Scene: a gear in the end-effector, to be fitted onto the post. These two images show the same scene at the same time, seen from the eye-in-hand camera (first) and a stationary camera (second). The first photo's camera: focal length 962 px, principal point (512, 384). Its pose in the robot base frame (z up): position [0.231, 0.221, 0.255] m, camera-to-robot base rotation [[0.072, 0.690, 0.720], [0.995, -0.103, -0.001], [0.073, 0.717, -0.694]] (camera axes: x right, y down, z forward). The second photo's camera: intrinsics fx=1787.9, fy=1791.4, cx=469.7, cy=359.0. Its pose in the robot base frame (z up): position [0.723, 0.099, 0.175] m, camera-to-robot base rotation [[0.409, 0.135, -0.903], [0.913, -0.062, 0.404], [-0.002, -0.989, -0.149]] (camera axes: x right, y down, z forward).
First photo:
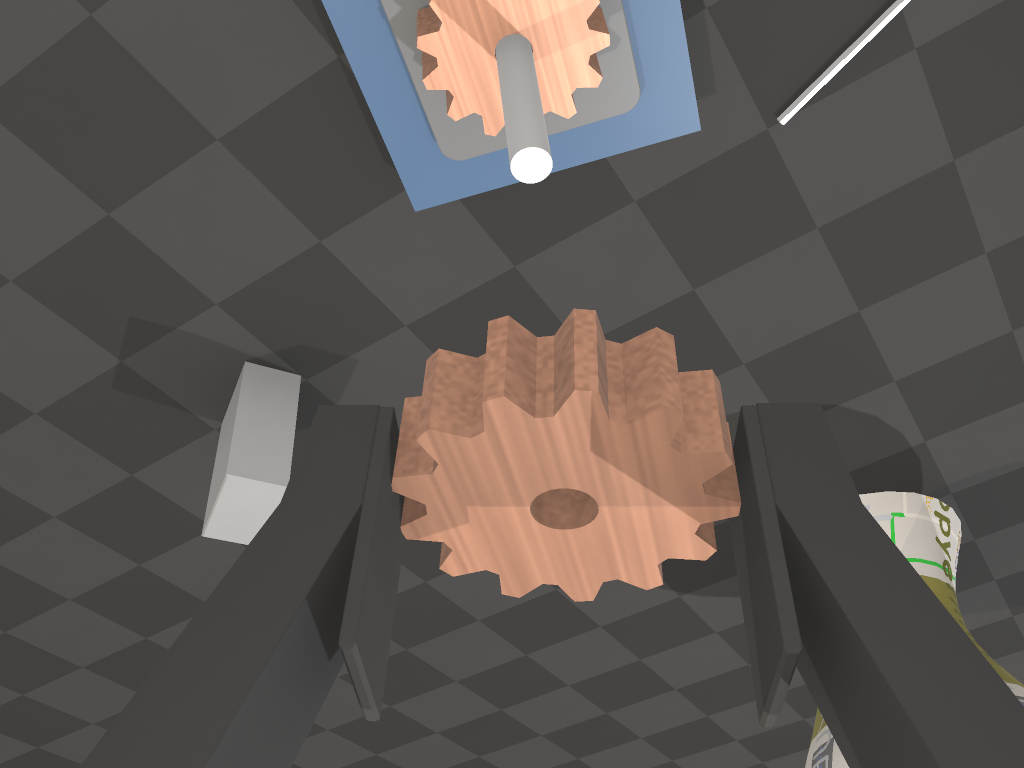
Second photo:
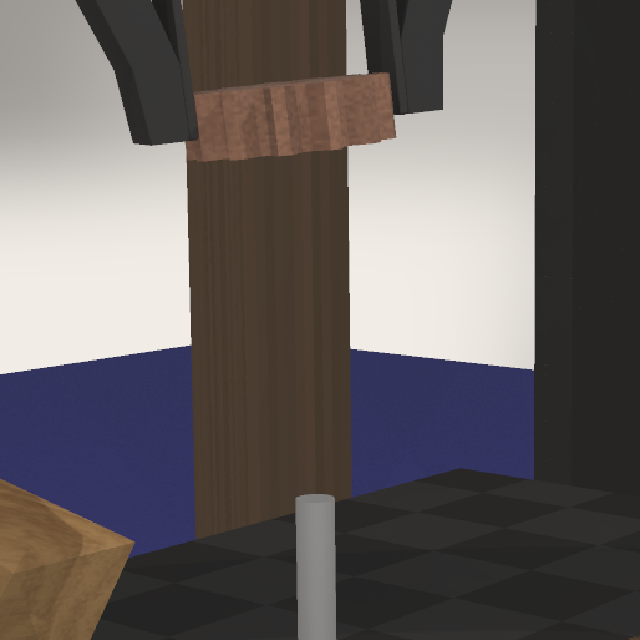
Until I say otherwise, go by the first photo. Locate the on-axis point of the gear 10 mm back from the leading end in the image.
(564, 483)
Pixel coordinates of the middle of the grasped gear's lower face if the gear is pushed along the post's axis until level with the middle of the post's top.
(520, 137)
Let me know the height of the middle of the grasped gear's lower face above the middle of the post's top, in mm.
79.2 mm
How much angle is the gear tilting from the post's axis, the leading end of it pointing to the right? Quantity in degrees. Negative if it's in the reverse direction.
6
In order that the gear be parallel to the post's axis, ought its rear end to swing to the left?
No
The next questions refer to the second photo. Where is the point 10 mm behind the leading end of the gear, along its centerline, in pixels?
(286, 103)
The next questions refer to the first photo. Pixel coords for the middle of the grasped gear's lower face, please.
(564, 429)
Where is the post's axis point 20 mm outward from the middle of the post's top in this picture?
(540, 223)
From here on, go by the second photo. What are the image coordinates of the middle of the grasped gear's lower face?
(292, 148)
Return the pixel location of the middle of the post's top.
(315, 498)
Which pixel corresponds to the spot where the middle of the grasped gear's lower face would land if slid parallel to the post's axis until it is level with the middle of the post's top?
(298, 492)
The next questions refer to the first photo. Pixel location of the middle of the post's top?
(531, 165)
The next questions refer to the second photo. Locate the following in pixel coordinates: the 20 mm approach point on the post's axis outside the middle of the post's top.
(313, 412)
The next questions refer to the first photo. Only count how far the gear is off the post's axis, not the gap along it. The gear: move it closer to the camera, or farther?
Farther
